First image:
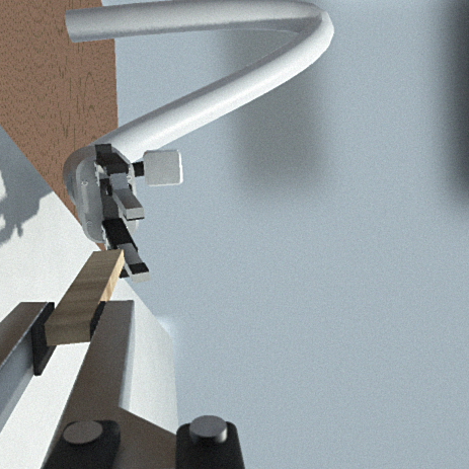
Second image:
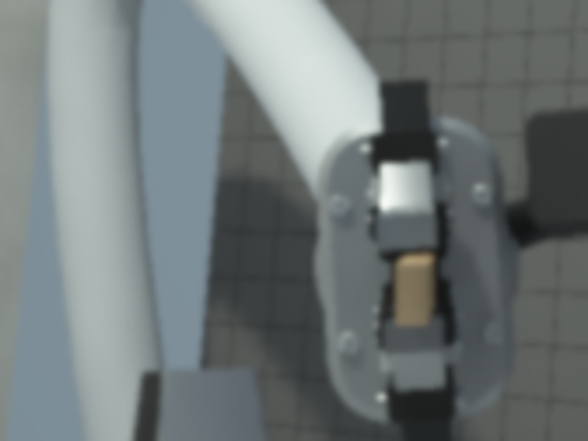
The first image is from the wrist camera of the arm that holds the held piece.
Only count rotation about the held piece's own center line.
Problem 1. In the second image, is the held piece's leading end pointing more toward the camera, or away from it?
Toward
